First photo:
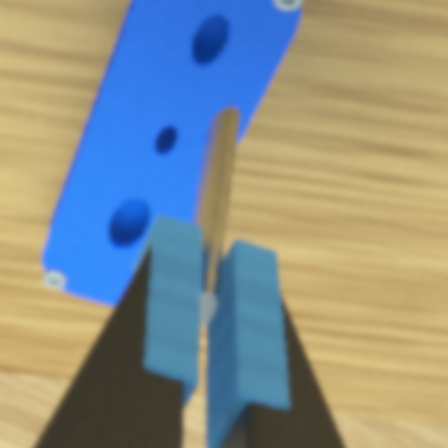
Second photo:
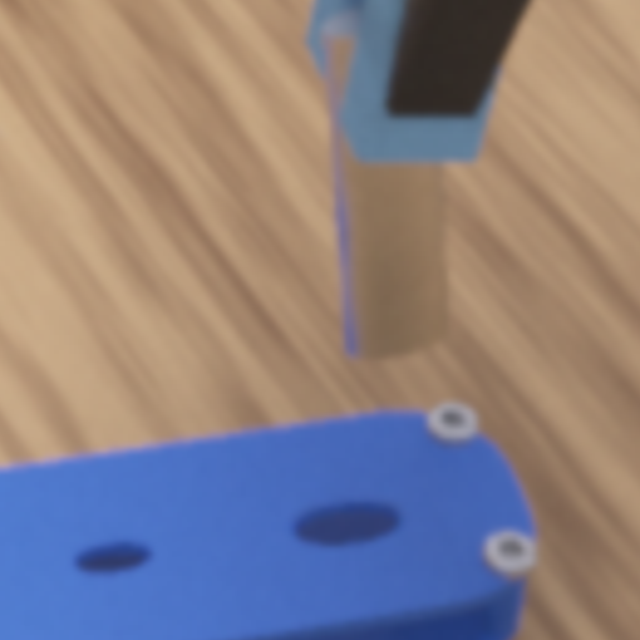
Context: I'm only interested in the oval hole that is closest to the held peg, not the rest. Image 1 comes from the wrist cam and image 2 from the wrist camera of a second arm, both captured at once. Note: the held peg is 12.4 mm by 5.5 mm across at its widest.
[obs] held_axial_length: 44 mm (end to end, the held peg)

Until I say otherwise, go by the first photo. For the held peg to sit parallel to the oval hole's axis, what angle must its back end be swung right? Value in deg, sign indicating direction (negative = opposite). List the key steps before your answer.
Tip at [222, 127]
30 mm back along its center line: [206, 246]
If it were straight, that would be at [215, 234]
The difference has a component of 7.8 px left
At about 5.72 px/mm, that's 7.8 / 5.72 = 1.4 mm
Its back end leans asin(1.4 / 30) = 3° that way, so its tip points right
=> 3
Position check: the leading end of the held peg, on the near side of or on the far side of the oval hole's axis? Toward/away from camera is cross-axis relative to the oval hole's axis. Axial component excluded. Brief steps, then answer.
The first photo: tip at [222, 127], oval hole at [210, 42]
The second photo: tip at [397, 340], oval hole at [347, 521]
Let g be the gap along the axis, d the offset away from the first photo's camera, and s the offset to the right in the first photo
s ≈ 4.2 mm
In the first photo it looks 16.0 mm out along the axis: 0.54 g + 0.84 d - 0.01 s = 16.0
In the second photo it looks 21.3 mm out along the axis: 0.71 g - 0.42 d - 0.57 s = 21.3
Solving: g = 32.4 mm, d = -1.7 mm
=> Near side
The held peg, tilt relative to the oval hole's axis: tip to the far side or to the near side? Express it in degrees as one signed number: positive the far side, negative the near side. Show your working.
Tip at [222, 127]
30 mm back along its center line: [206, 246]
If it were straight, that would be at [215, 234]
The difference has a component of 13.5 px to the far side
At about 4.1 px/mm, that's 13.5 / 4.1 = 3.3 mm
Its back end leans asin(3.3 / 30) = 6° that way, so its tip points to the near side
=> -6
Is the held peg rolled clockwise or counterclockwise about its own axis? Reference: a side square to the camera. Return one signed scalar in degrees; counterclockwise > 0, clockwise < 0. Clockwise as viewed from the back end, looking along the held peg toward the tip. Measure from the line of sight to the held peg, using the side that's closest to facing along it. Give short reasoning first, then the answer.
Across its tip, its midline runs from [209, 122] to [235, 132]
Square to the camera, that would run from [208, 125] to [236, 129]
So it's rolled about 16° clockwise
=> -16
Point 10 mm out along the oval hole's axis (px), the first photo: [207, 68]
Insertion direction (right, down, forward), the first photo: [0.05, -0.68, 0.73]
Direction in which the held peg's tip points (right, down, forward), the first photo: [0.10, -0.75, 0.66]
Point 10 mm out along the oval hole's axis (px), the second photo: [352, 463]
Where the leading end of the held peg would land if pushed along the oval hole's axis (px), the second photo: [376, 536]
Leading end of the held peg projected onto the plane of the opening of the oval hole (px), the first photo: [229, 37]
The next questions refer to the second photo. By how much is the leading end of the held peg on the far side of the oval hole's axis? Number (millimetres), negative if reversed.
-2.3
